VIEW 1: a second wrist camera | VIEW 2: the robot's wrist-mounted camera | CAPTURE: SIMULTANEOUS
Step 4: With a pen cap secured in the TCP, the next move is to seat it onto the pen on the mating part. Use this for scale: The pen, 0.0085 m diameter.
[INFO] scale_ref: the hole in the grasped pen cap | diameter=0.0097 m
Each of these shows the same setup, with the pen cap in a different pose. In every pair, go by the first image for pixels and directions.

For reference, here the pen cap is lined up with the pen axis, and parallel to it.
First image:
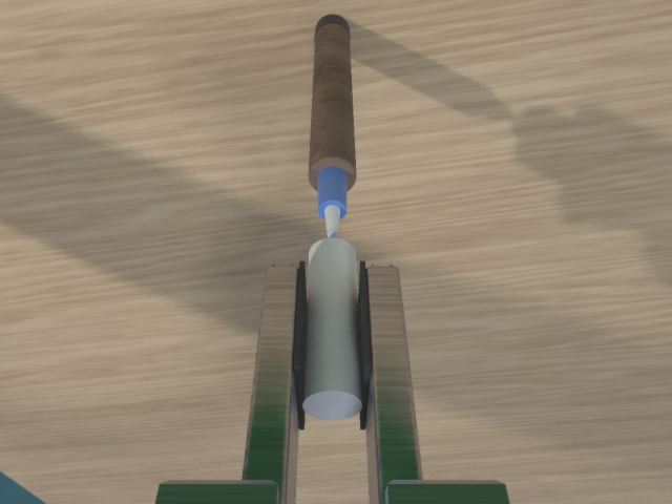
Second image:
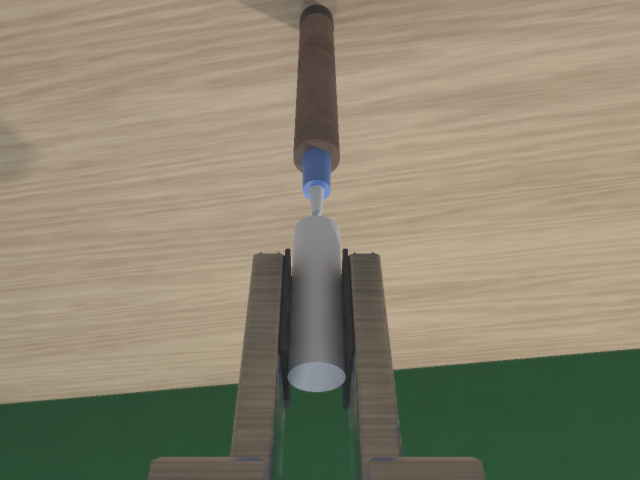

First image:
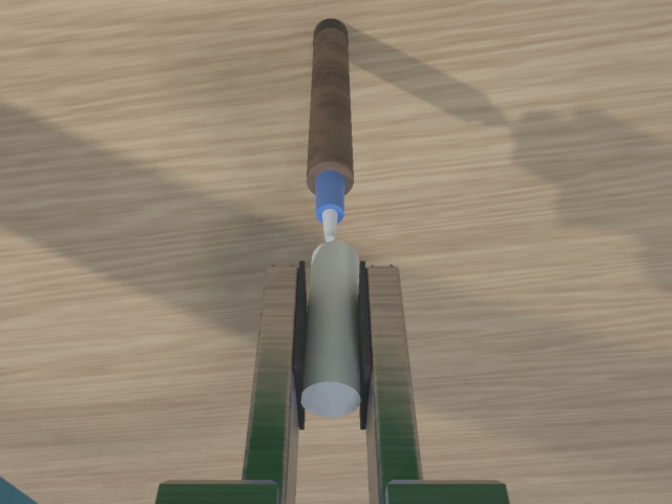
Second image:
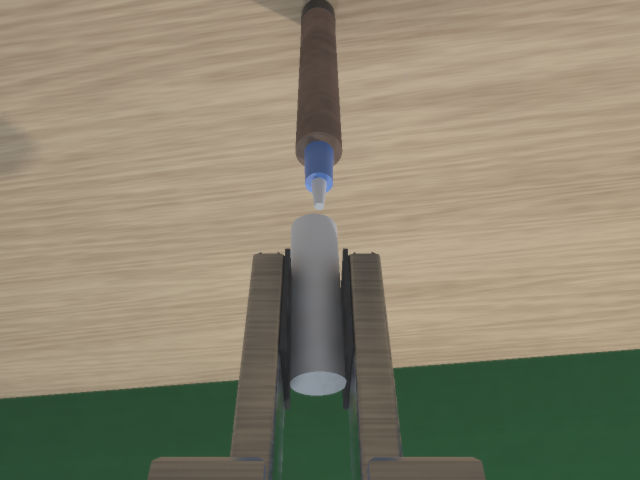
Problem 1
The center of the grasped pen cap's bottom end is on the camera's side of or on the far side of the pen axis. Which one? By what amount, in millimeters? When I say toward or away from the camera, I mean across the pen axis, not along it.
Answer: Camera's side, 0.6 mm
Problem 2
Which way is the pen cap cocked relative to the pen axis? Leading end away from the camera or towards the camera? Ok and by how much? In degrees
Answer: Away, 5°
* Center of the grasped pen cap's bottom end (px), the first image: (335, 258)
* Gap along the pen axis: 7.4 mm

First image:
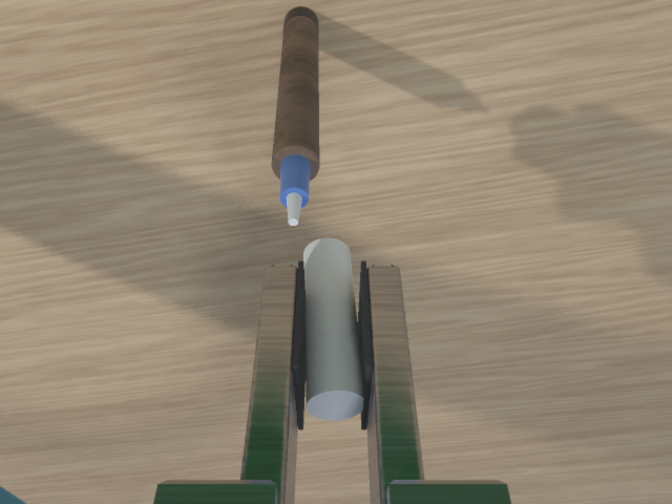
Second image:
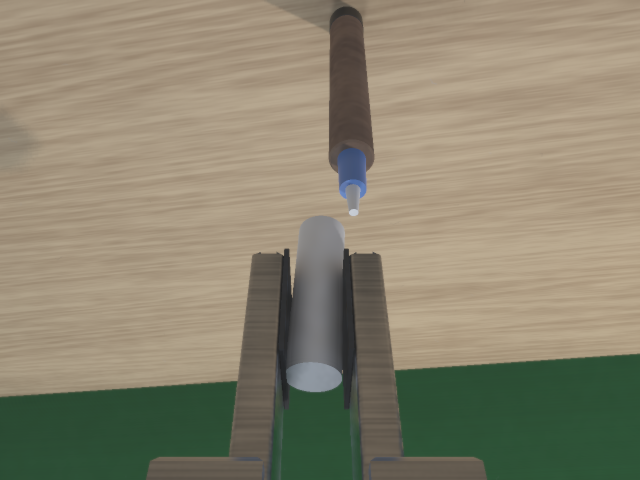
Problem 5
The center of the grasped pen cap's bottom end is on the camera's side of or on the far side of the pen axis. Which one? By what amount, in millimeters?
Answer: Far side, 1.7 mm
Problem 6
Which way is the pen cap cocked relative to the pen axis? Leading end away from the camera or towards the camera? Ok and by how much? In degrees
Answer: 0°
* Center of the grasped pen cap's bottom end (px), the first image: (326, 253)
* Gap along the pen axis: 9.4 mm
